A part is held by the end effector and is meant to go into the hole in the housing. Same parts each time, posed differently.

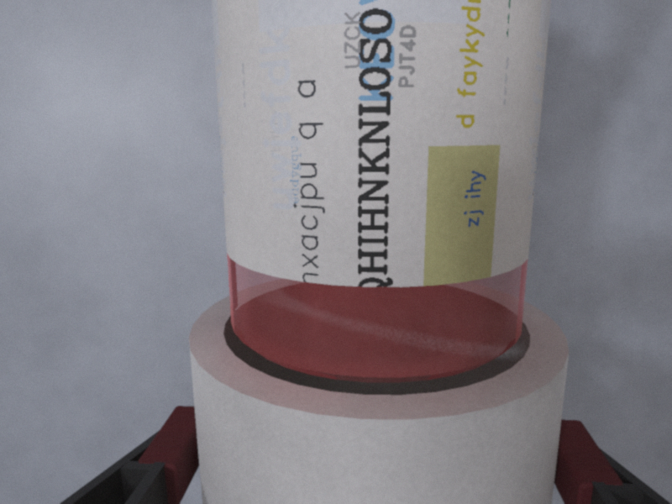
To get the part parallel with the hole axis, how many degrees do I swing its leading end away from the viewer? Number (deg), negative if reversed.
0.0

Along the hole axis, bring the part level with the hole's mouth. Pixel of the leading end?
[373, 319]

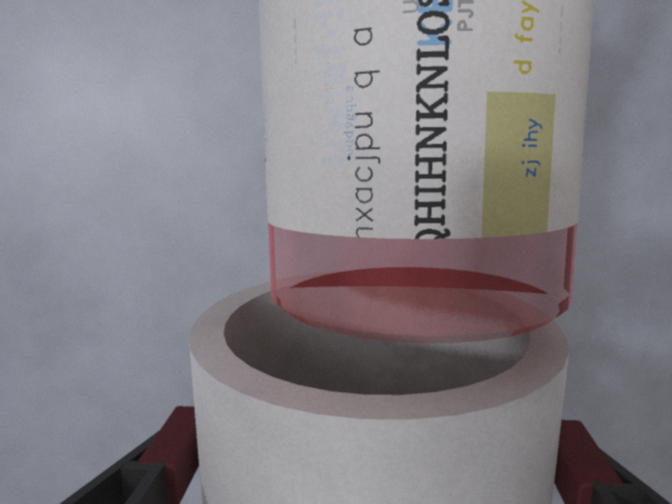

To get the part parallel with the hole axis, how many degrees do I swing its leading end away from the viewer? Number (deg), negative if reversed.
3.2

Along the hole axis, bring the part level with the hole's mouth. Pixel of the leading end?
[413, 320]

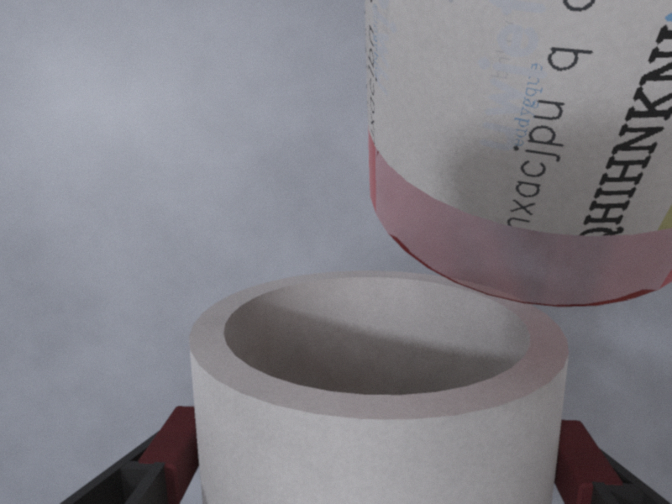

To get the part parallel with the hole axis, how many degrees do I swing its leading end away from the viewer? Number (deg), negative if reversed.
-32.4

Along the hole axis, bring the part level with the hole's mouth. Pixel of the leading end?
[513, 326]

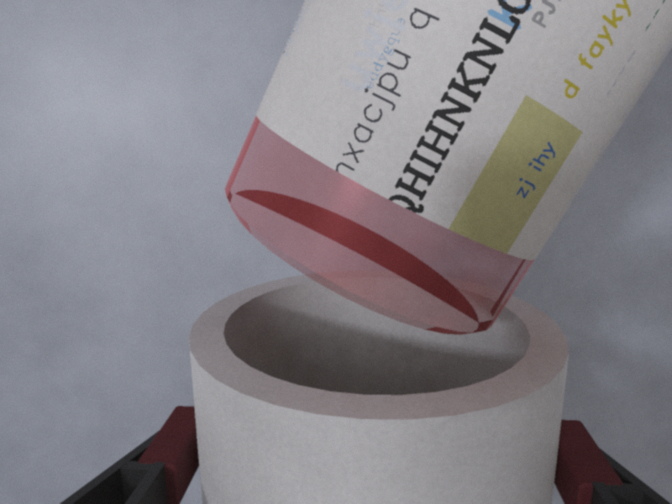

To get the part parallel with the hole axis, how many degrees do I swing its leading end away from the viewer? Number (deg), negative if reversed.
-1.8

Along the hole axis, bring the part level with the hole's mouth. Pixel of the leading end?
[357, 319]

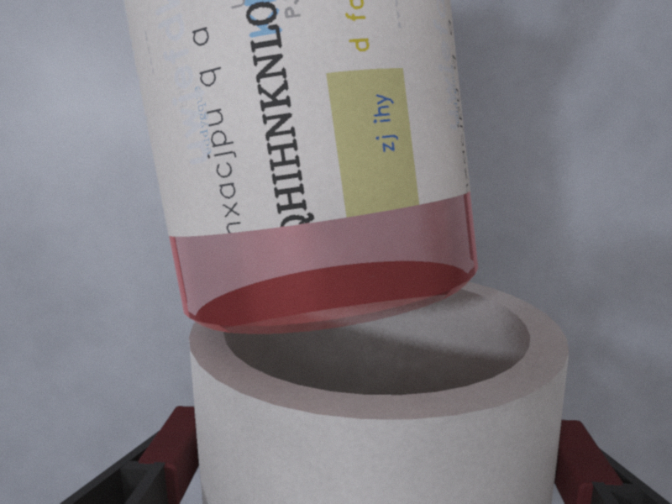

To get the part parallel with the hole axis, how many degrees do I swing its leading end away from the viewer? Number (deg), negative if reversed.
5.3

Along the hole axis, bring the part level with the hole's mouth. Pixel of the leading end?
[331, 321]

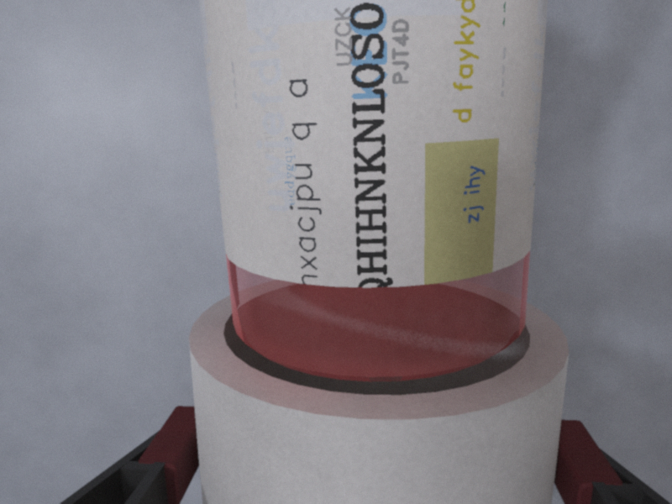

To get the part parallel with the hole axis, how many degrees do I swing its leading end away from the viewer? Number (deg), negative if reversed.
-2.2

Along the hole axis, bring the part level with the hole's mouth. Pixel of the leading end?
[375, 319]

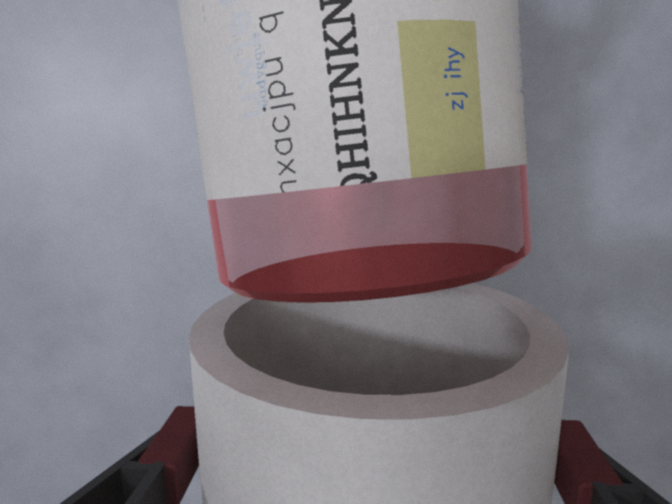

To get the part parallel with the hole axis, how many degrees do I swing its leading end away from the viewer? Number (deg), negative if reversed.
5.2

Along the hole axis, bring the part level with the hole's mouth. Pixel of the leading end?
[371, 327]

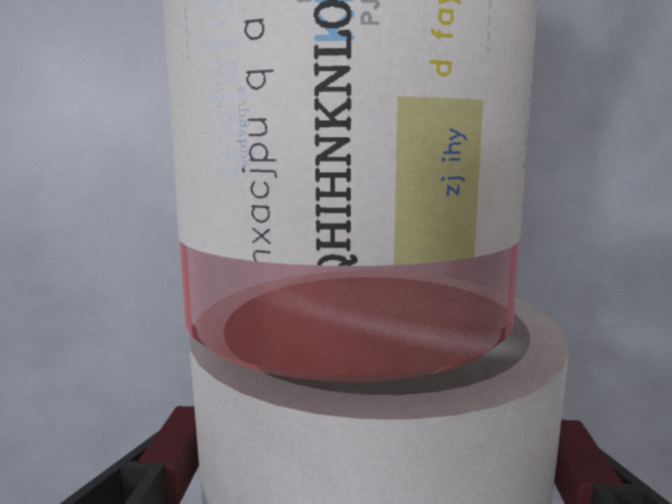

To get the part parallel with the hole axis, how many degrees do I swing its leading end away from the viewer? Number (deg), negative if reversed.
2.0

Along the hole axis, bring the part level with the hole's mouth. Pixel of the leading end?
[347, 340]
